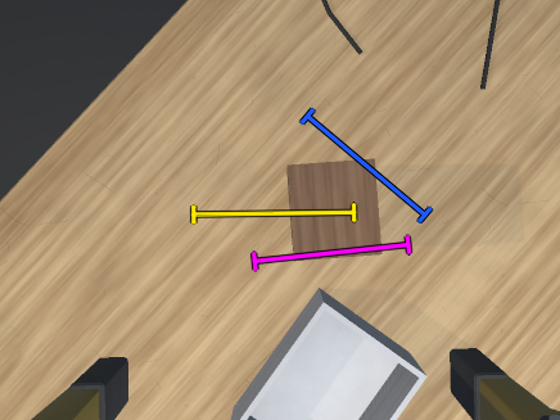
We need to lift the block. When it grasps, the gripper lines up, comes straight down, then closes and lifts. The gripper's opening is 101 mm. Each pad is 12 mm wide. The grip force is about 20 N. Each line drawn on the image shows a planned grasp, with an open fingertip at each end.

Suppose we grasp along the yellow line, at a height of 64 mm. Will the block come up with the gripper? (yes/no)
no
